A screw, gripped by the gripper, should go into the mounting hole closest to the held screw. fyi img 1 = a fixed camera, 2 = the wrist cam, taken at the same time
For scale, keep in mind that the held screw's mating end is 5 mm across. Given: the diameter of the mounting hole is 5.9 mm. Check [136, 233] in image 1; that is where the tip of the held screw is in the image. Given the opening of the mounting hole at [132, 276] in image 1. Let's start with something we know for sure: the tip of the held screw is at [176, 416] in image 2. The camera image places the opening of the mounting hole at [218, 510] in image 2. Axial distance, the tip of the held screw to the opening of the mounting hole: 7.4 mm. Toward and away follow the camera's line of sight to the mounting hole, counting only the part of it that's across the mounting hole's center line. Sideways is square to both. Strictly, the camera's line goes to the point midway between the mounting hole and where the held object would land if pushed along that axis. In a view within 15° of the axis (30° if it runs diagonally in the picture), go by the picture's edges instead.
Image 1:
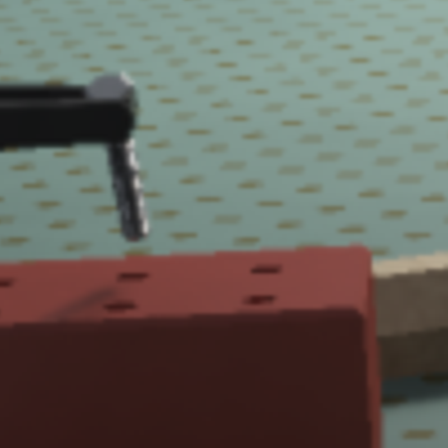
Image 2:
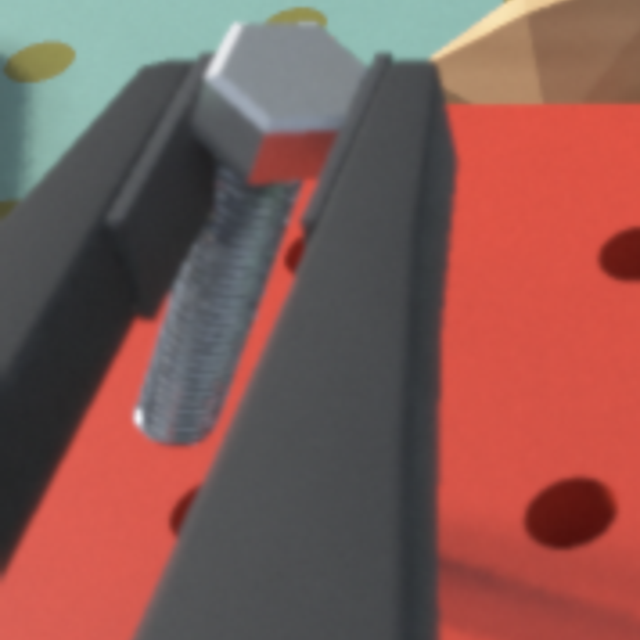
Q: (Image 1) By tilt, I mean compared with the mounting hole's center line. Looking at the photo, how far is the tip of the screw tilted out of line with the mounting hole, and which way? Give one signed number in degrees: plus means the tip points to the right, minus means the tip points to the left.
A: 5°
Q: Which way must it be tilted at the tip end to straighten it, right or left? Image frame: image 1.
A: left
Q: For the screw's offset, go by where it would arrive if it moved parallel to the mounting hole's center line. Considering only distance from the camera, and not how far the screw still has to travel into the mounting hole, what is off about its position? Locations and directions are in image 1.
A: It is too far from the camera
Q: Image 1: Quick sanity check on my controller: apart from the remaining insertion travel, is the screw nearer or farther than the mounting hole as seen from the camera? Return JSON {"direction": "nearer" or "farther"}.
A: {"direction": "farther"}
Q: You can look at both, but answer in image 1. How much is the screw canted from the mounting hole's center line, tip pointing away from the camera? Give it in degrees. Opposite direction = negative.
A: 25
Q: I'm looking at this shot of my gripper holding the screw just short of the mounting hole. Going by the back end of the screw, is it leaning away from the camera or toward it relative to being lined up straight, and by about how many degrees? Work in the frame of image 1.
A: Toward the camera, 25°
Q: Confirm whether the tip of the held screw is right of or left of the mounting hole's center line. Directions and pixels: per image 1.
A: right
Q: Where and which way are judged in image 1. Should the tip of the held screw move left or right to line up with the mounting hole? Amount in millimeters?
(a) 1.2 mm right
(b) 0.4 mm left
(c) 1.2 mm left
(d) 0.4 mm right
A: c
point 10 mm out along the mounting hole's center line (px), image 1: [127, 220]
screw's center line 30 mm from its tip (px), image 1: [109, 93]
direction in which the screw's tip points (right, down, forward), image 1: [0.06, 0.72, 0.69]
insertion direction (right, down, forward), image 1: [0.04, 0.95, 0.30]
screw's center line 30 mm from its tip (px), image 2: [287, 88]
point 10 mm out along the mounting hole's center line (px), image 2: [179, 400]
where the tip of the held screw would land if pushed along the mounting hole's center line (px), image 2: [205, 497]
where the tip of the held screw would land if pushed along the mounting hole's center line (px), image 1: [139, 274]
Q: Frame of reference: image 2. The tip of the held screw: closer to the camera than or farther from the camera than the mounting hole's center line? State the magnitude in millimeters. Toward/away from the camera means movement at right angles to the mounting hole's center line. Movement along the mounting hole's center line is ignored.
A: farther, 1.6 mm
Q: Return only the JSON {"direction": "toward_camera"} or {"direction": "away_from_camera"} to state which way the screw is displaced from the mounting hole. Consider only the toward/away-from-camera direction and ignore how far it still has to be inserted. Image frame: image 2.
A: {"direction": "away_from_camera"}
